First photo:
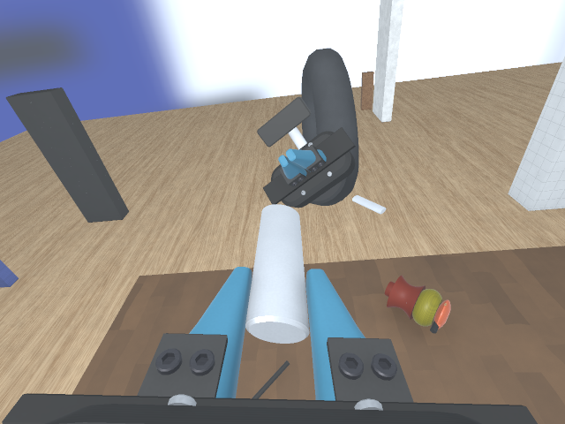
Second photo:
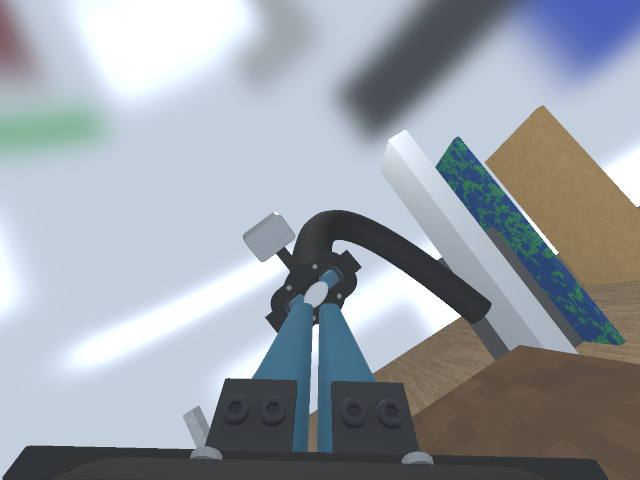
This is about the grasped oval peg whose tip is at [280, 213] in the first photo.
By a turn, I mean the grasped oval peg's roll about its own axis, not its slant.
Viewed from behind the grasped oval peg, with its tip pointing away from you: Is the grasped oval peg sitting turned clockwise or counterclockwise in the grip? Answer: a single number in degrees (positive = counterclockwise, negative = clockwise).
-11
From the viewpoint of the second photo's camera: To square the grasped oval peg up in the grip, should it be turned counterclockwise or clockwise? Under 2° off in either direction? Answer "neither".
clockwise
